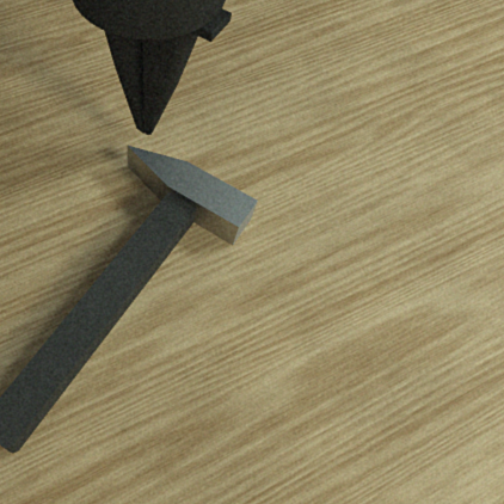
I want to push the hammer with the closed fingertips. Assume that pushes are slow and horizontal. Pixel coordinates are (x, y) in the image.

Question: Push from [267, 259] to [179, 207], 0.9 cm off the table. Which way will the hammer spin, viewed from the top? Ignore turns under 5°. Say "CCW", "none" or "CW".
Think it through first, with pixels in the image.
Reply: In the image, it goes mostly left.
The center of mass is at [185, 206].
The push's line passes through the center of mass.
Pushing left, through the center of mass, slides it with almost no turn.
Answer: none
